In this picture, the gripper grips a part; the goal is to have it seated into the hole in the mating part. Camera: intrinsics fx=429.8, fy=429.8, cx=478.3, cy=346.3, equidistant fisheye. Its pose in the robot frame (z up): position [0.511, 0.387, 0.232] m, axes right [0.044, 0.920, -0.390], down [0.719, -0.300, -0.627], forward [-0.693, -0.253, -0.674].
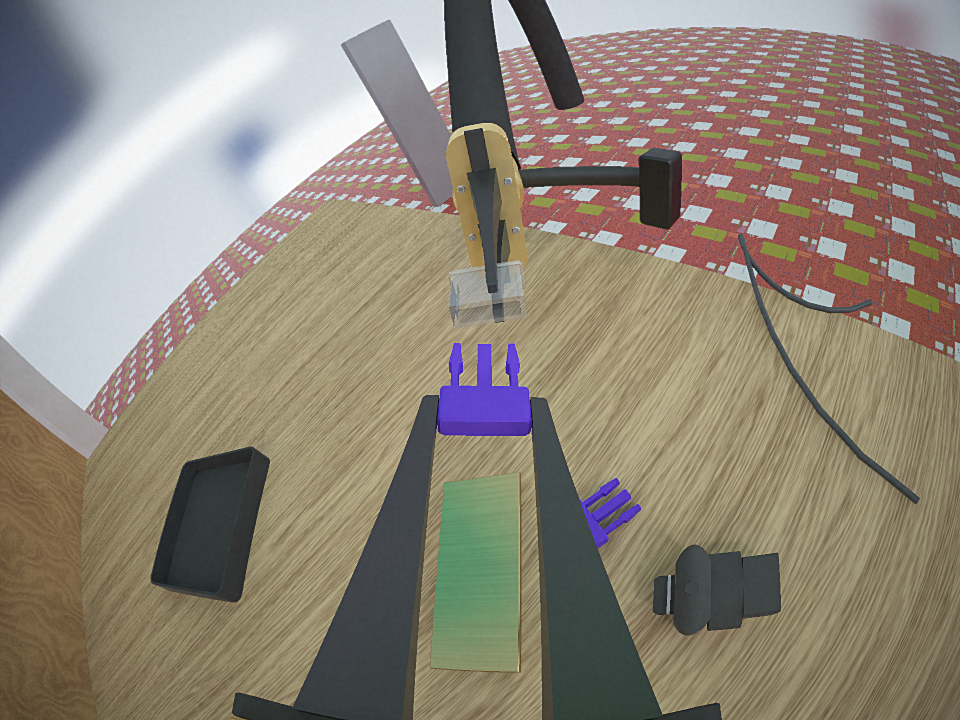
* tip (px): (484, 349)
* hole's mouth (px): (488, 312)
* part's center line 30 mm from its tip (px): (484, 407)
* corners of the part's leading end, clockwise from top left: (453, 342), (515, 343), (514, 355), (454, 354)
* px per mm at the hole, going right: 2.4
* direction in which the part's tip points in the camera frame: [0.01, -0.63, 0.78]
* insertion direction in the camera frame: [0.00, -0.65, 0.76]
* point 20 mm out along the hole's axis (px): (489, 343)
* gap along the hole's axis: 21.7 mm
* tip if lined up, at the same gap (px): (489, 346)
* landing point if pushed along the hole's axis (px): (483, 314)
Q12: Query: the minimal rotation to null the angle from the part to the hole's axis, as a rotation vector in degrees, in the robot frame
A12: [0, 2, 0]
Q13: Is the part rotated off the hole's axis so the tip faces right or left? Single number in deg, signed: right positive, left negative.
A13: 0.6
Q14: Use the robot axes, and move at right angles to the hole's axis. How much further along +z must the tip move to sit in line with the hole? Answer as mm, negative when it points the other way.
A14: 0.4
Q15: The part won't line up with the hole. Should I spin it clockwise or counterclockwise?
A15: Spin it 11.3° counterclockwise.
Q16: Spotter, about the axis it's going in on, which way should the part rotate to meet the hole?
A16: Counterclockwise
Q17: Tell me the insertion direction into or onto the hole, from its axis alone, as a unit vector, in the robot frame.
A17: [-1.00, 0.00, -0.10]
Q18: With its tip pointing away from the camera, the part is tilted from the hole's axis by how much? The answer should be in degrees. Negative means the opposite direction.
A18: 1.9
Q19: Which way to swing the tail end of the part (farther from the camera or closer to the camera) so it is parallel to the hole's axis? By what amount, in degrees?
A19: farther, 1.9°
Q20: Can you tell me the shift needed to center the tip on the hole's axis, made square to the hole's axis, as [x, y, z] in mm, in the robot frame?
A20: [0.0, 2.4, 0.4]
